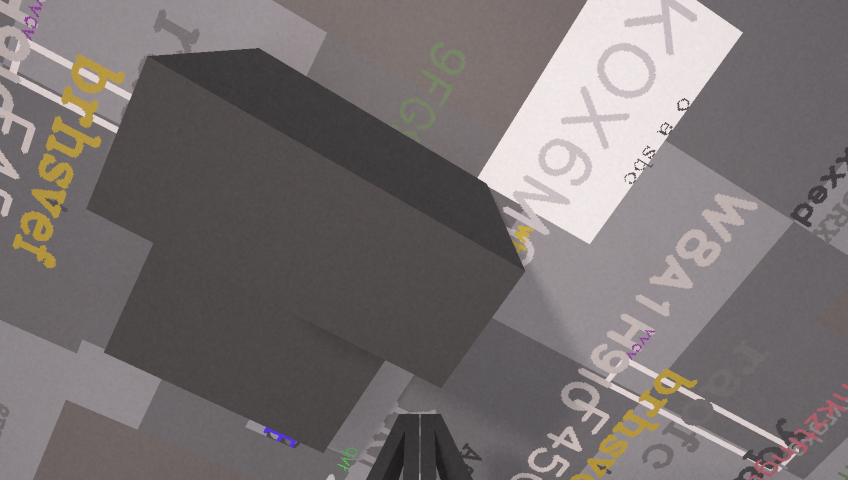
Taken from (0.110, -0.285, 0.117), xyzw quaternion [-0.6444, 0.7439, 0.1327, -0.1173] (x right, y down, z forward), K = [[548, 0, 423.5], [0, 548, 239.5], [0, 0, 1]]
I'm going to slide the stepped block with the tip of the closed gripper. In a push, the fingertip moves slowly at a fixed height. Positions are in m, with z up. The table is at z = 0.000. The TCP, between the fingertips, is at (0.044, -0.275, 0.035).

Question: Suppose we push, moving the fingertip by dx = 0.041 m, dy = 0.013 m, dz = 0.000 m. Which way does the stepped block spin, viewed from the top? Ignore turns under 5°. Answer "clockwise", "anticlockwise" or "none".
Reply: anticlockwise

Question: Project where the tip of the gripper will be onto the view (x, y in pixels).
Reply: (303, 225)

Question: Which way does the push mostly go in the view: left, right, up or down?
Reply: up

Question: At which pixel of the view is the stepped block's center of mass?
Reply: (309, 240)
